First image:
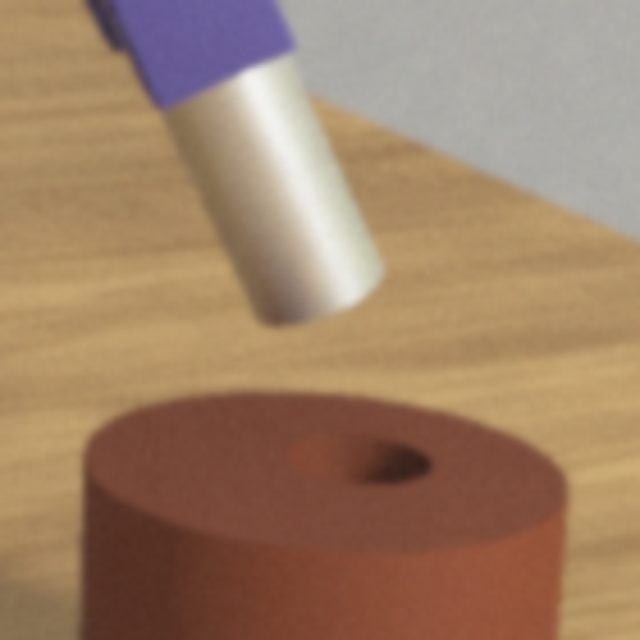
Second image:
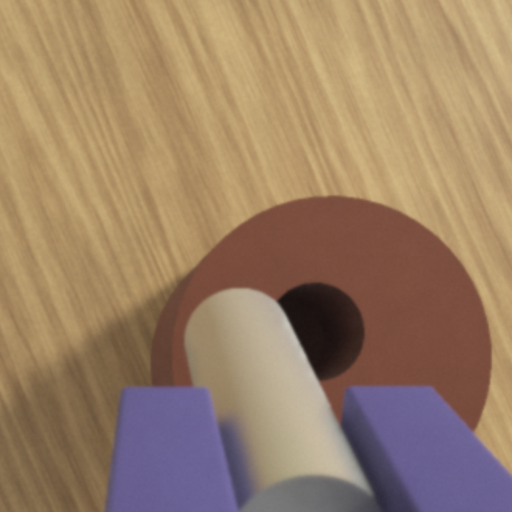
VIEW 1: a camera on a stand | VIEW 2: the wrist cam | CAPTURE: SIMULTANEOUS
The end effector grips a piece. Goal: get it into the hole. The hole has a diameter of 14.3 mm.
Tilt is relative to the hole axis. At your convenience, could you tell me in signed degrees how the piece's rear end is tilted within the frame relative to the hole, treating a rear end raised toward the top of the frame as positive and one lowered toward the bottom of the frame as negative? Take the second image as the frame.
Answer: -26°
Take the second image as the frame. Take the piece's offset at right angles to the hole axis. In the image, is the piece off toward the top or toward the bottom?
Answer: Bottom
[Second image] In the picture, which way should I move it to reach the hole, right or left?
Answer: right
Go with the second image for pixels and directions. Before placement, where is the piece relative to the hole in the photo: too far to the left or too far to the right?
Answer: It's too far to the left.
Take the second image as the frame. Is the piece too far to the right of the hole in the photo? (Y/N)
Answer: N
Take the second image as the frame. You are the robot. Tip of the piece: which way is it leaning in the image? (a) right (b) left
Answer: a
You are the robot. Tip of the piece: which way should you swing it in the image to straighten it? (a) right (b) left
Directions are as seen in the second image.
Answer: b
